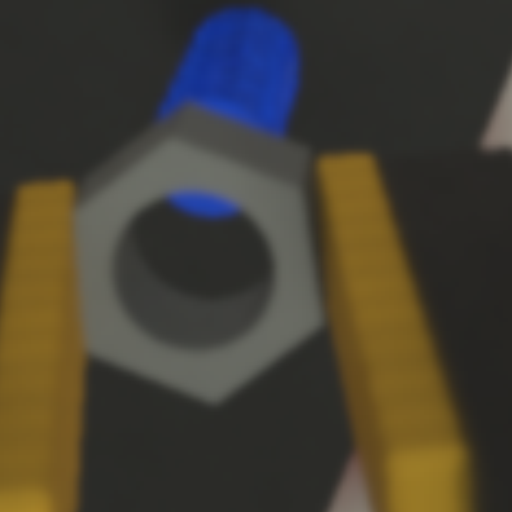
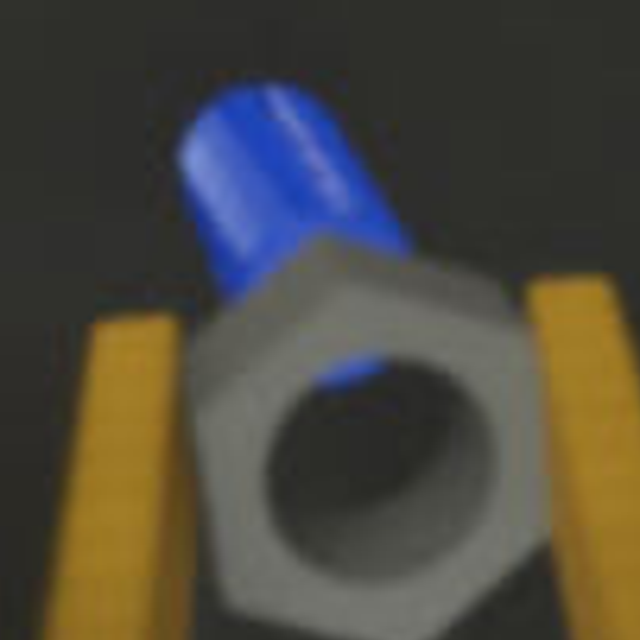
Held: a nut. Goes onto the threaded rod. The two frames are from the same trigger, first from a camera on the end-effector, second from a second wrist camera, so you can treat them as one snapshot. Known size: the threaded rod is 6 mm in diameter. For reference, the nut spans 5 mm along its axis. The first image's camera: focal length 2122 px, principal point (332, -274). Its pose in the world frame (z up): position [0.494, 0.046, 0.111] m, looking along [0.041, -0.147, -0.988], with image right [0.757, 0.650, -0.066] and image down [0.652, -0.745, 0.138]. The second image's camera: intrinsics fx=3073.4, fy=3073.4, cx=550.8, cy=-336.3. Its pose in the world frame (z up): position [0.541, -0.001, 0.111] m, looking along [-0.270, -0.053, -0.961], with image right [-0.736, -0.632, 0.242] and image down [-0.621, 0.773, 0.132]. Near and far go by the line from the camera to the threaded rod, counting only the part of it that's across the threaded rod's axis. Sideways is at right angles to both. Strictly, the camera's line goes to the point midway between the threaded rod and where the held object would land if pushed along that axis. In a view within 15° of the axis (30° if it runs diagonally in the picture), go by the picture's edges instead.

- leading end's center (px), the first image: (209, 224)
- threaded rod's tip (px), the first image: (210, 156)
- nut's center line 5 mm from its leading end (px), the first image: (193, 271)
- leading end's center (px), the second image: (348, 404)
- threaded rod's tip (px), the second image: (331, 298)
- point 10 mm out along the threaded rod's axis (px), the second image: (391, 412)
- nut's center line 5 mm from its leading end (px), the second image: (380, 469)
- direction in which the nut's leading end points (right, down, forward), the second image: [-0.24, -0.13, 0.96]
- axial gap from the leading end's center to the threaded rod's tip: 8.7 mm
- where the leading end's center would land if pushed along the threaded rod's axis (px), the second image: (299, 304)
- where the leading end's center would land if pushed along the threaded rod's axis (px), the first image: (232, 154)
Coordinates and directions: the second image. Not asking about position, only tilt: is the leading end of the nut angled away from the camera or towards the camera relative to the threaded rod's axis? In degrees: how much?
0°
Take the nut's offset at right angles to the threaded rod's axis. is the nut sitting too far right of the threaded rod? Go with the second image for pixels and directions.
no
